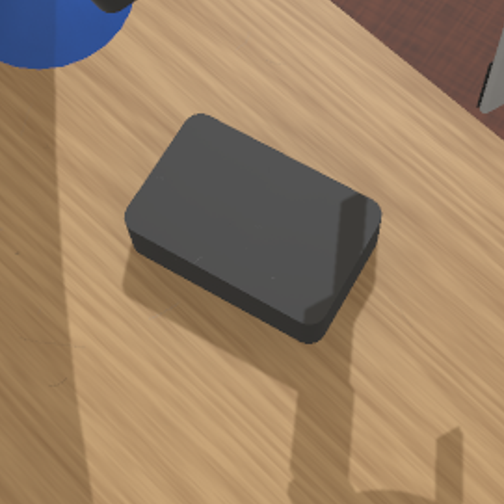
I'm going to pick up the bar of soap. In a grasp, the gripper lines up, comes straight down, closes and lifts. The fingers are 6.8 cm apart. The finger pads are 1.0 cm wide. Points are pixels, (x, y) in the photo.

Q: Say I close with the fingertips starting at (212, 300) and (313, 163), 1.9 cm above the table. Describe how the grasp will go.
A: It's held firmly, and lifts cleanly.
